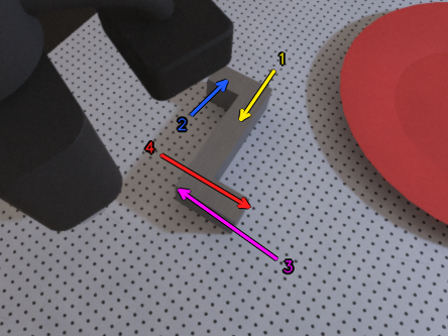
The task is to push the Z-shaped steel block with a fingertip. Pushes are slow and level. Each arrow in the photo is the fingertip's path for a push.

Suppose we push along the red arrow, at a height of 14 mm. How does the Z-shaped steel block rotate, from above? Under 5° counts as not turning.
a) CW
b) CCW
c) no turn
b
